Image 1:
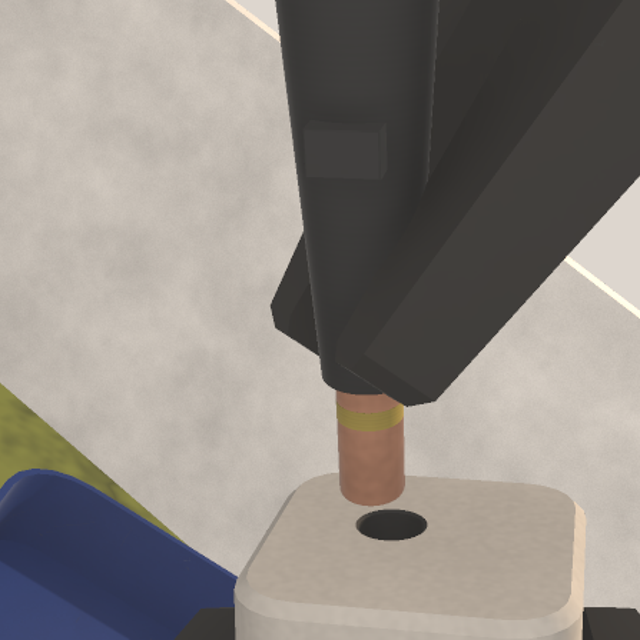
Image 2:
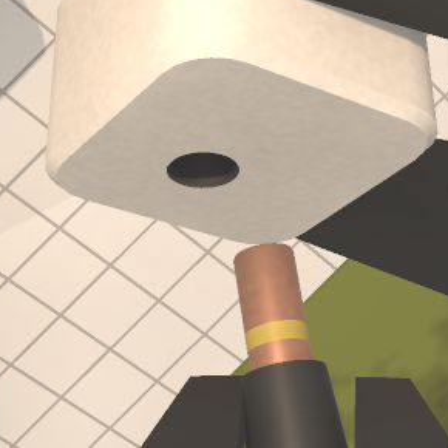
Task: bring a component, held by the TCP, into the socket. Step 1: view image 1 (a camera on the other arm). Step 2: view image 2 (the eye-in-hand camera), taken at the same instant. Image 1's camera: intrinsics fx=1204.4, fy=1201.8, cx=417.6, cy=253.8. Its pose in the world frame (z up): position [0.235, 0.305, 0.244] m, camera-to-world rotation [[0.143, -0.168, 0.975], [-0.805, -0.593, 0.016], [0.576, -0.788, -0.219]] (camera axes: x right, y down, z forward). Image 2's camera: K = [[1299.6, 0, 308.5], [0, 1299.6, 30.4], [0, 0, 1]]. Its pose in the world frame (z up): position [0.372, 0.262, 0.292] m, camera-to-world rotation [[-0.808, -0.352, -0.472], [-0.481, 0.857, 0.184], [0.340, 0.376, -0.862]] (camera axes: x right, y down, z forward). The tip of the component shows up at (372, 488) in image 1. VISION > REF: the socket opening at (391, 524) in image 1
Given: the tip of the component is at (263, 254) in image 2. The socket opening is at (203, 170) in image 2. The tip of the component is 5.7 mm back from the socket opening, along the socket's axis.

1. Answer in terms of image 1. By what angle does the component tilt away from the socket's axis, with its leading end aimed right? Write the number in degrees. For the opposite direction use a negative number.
1.3
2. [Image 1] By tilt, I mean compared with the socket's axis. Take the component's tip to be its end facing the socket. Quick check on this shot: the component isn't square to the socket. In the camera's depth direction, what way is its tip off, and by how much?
Away from the camera, 9.0°
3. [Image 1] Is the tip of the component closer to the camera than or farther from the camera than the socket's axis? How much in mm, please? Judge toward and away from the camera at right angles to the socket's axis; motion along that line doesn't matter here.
6 mm closer
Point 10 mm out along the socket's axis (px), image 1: (391, 407)
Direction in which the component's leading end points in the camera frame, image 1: [0.01, 0.93, 0.37]
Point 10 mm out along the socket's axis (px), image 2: (202, 286)
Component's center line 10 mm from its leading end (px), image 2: (283, 377)
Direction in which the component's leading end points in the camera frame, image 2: [-0.17, -0.85, 0.49]
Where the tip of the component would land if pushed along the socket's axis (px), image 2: (261, 191)
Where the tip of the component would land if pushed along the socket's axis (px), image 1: (372, 558)
